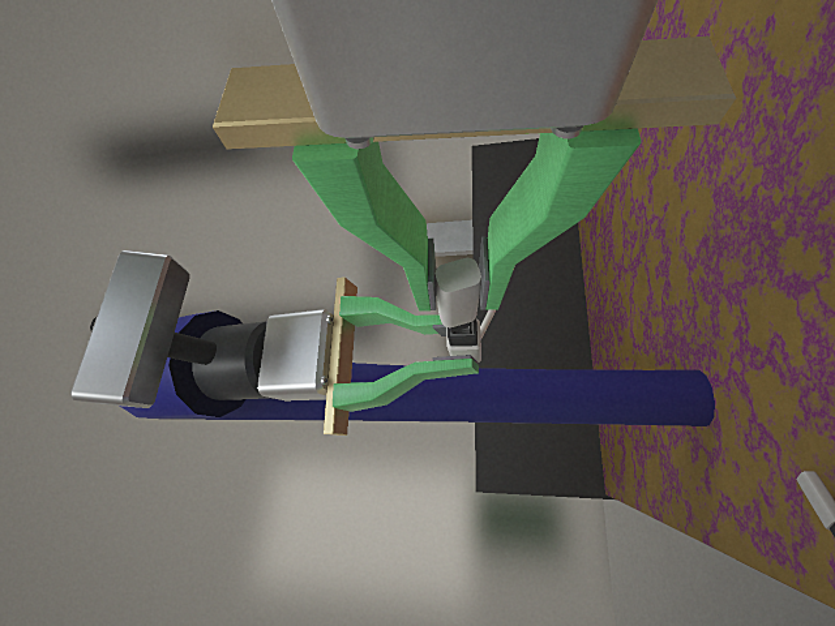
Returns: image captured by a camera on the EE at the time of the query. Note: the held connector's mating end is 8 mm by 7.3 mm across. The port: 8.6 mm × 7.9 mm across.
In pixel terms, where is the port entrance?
(461, 325)
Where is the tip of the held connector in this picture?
(457, 322)
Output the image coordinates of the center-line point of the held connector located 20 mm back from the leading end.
(457, 306)
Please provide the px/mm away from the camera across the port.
2.2
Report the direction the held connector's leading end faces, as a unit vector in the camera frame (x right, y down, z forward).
[0.08, 0.33, 0.94]
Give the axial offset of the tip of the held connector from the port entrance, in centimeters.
0.32
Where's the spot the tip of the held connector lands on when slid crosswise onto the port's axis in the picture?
(461, 322)
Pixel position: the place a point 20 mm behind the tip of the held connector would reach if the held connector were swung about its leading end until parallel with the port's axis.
(453, 306)
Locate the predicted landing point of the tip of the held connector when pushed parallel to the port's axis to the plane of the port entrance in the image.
(457, 324)
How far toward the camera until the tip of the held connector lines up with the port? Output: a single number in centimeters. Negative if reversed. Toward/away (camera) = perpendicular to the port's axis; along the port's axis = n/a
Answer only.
0.06
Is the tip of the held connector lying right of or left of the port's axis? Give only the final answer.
left
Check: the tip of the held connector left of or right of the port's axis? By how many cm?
0.17 cm left
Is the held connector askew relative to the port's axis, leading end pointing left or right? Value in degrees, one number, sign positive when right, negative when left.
-4
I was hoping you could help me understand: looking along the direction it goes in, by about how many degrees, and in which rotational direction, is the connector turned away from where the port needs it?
16° counterclockwise
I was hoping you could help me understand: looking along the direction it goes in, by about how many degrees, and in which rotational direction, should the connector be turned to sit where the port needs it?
16° clockwise
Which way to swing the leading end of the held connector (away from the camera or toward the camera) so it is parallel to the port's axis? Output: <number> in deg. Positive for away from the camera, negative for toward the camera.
-1
